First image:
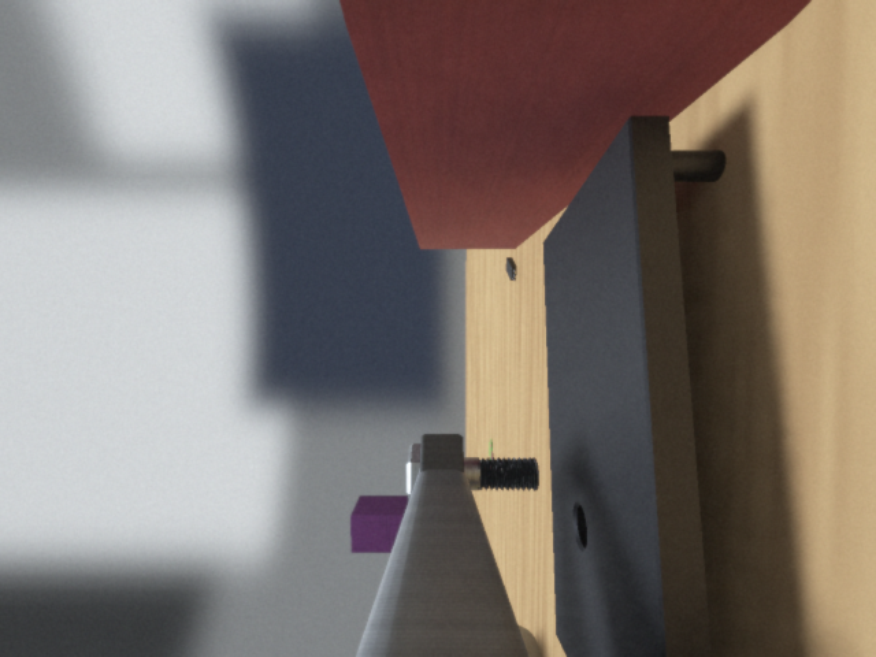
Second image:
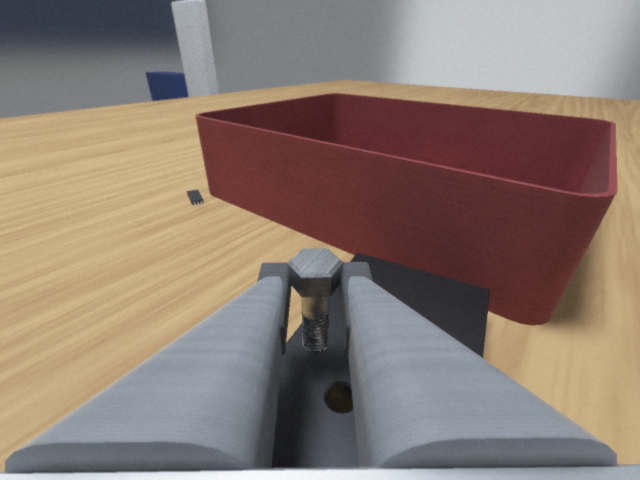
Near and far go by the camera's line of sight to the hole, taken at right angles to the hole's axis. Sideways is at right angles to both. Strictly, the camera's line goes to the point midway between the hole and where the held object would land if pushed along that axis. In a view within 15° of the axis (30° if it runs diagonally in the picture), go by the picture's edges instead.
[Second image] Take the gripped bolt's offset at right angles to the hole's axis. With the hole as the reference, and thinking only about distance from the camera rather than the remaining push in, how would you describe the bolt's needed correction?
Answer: Closer to the camera
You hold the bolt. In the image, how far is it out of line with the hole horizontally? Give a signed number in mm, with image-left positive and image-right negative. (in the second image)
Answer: +7.9 mm
